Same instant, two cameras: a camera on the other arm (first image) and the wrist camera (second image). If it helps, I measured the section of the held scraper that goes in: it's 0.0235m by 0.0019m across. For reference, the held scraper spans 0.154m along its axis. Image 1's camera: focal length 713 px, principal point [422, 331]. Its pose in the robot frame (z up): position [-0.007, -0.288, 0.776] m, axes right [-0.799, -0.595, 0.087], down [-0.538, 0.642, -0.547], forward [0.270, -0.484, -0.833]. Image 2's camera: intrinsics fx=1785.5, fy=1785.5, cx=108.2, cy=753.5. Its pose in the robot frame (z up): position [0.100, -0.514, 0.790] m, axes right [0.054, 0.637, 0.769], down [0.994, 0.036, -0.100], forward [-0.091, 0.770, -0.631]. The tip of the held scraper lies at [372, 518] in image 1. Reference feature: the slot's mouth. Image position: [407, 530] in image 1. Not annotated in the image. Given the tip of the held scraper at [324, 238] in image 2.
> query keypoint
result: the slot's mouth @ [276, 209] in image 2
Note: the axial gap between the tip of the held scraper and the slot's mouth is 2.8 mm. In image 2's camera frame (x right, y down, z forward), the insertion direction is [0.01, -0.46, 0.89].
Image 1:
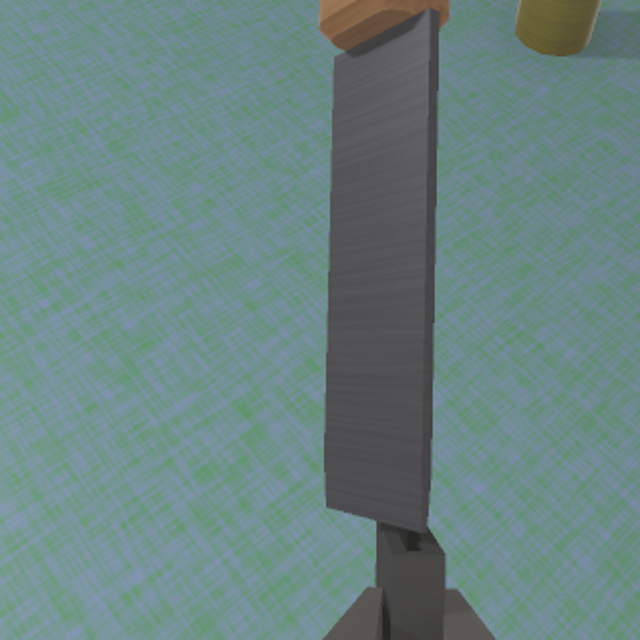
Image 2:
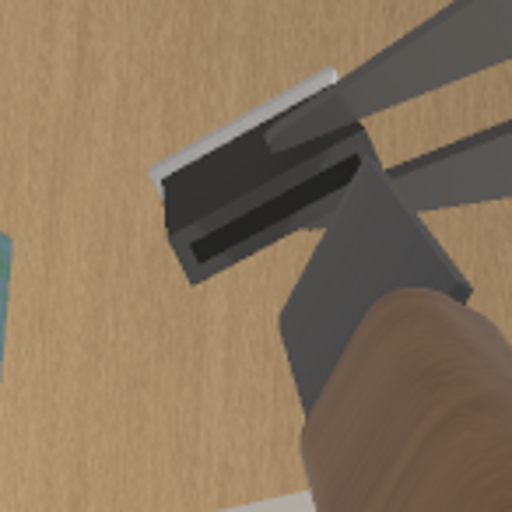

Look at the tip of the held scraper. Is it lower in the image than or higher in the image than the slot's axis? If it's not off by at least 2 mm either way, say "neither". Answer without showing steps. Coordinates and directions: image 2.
lower
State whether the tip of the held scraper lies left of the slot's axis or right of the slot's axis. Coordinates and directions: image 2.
right
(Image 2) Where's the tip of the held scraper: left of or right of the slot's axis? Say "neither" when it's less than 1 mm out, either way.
right
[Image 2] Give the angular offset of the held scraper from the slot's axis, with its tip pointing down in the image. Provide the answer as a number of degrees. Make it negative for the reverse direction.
0
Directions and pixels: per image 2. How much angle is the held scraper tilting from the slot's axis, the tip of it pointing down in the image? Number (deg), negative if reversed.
0
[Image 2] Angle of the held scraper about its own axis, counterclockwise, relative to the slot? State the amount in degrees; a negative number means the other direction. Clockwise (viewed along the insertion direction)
35
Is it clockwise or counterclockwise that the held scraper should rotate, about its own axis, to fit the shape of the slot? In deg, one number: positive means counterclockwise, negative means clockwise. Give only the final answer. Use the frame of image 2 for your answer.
-35
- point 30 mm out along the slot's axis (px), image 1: [410, 340]
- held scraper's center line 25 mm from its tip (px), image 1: [376, 353]
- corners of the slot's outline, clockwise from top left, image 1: [390, 514], [407, 514], [427, 550], [406, 551]
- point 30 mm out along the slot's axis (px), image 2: [295, 257]
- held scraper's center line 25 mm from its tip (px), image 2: [344, 280]
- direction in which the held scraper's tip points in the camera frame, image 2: [0.01, -0.46, 0.89]
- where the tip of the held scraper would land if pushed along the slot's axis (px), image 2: [322, 234]
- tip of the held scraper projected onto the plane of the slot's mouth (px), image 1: [372, 537]
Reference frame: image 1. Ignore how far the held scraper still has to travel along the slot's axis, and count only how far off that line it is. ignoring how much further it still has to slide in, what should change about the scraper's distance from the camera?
make it farther
